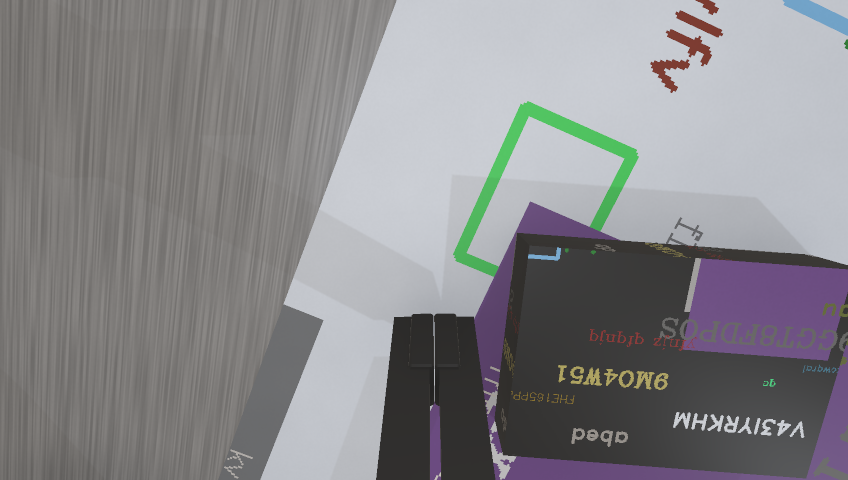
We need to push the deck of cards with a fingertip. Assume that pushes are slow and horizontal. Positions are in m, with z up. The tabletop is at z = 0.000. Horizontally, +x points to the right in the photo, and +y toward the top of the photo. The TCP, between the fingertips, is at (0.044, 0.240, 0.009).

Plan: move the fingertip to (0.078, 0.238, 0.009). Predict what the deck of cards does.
It slides along with almost no turn.
